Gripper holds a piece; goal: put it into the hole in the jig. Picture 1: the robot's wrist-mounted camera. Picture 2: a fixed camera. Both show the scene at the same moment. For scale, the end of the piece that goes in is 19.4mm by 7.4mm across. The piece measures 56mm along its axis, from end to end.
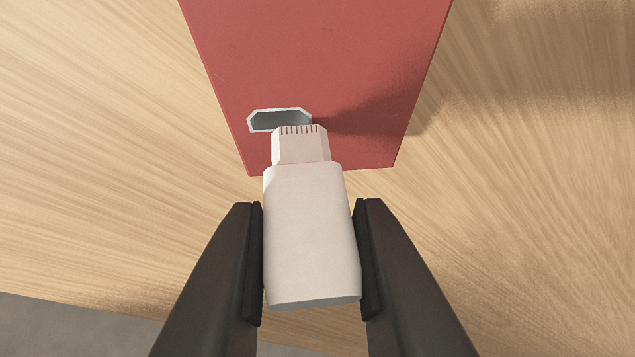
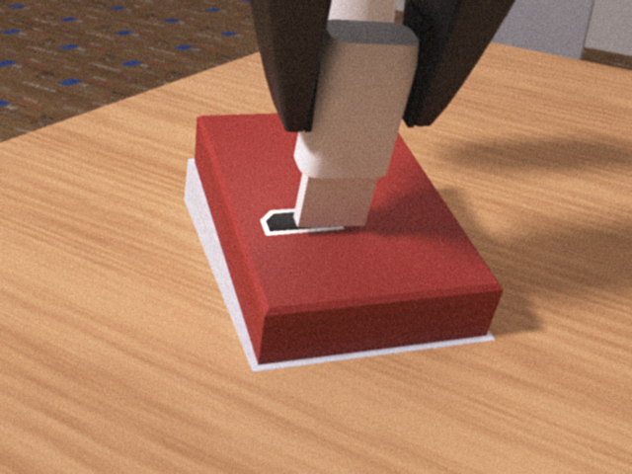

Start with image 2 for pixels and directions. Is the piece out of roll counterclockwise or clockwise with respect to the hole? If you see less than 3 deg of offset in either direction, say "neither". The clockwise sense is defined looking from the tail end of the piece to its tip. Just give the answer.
neither

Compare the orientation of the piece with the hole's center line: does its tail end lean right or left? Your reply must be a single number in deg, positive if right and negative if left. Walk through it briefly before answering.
Tip at (327, 218)
50 mm back along its center line: (366, 54)
If it were straight, that would be at (358, 52)
The difference has a component of 8.8 px right
At about 4.19 px/mm, that's 8.8 / 4.19 = 2.1 mm
Its tail end leans asin(2.1 / 50) = 2° that way, so its tip points left
=> 2

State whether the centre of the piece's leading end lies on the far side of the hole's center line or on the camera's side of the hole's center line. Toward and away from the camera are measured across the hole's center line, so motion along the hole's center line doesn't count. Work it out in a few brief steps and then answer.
Image 2: tip at (327, 218), hole at (300, 220)
Image 1: tip at (299, 132), hole at (279, 119)
Let g be the gap along the axis, d the offset away from image 2's camera, and s the offset to the right in image 2
s ≈ 7.3 mm
In image 2 it looks 1.7 mm out along the axis: 0.8 g + 0.6 d - 0.01 s = 1.7
In image 1 it looks 4.0 mm out along the axis: 0.69 g - 0.7 d + 0.18 s = 4.0
Solving: g = 2.9 mm, d = -1.0 mm
=> Camera's side
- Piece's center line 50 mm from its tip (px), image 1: (313, 279)
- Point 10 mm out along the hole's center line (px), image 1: (279, 141)
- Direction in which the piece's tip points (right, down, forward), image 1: [-0.11, -0.83, 0.55]
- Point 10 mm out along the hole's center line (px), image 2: (305, 191)
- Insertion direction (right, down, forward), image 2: [-0.13, 0.78, 0.62]
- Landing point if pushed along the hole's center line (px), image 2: (326, 226)
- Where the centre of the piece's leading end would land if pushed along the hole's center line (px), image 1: (298, 126)
